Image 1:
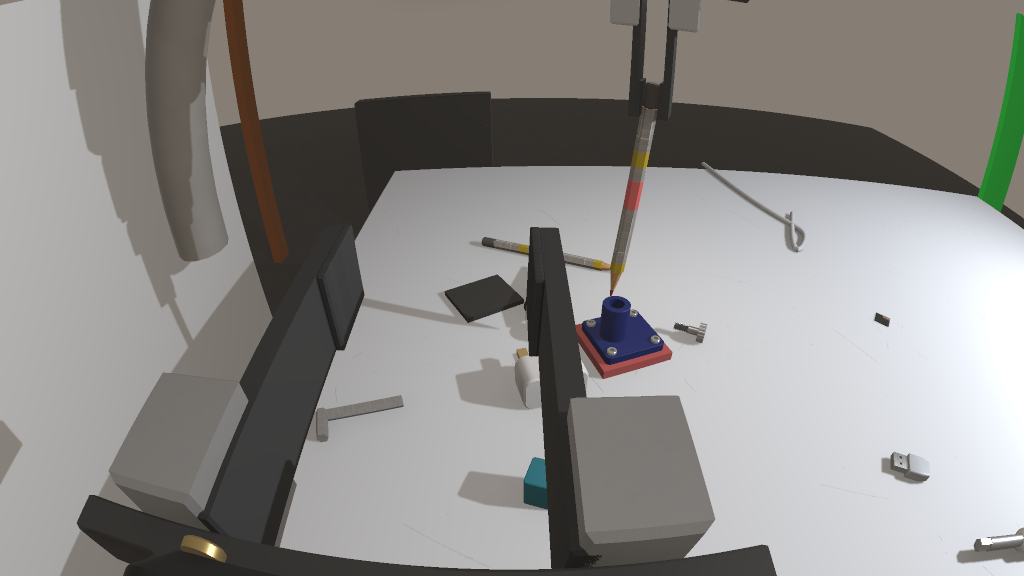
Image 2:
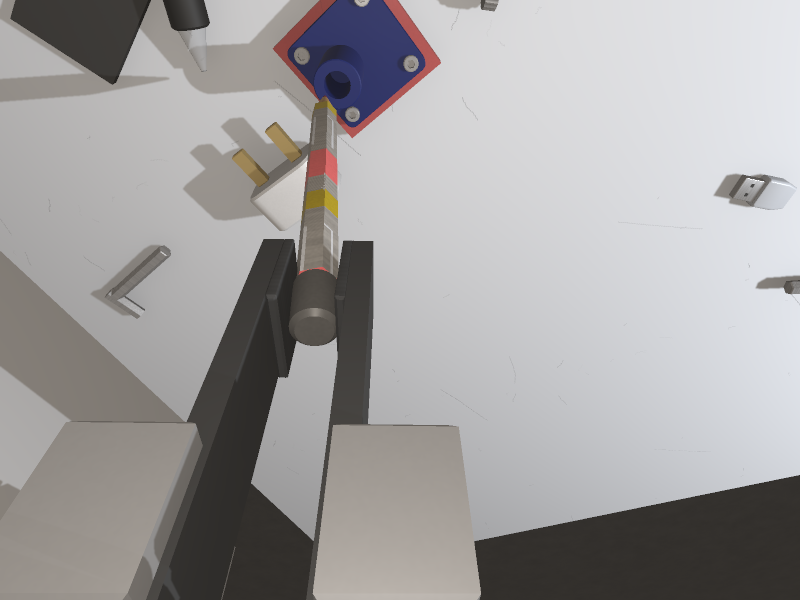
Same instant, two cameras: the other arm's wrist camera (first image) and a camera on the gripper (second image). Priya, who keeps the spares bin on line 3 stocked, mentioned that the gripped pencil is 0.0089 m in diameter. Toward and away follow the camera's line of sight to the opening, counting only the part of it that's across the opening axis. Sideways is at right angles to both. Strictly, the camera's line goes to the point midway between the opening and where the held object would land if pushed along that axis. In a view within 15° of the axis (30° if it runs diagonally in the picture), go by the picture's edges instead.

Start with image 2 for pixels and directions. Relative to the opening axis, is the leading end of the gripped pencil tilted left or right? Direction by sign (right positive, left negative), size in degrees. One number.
-5
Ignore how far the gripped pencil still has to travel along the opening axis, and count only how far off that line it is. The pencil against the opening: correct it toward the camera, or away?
toward the camera
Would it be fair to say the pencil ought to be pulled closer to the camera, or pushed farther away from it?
pulled
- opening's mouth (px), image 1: (616, 303)
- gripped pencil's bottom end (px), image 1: (610, 295)
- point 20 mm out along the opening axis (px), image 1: (620, 277)
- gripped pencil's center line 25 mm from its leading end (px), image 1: (618, 263)
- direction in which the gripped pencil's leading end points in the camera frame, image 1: [-0.07, 0.82, 0.57]
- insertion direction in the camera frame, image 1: [0.01, 0.84, 0.54]
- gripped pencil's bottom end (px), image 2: (325, 96)
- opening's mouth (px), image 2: (337, 85)
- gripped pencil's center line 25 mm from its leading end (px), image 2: (324, 117)
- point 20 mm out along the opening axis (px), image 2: (332, 100)
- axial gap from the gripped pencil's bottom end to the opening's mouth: 6.8 mm
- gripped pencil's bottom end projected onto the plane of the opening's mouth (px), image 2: (326, 91)
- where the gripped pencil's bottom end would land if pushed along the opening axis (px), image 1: (609, 304)
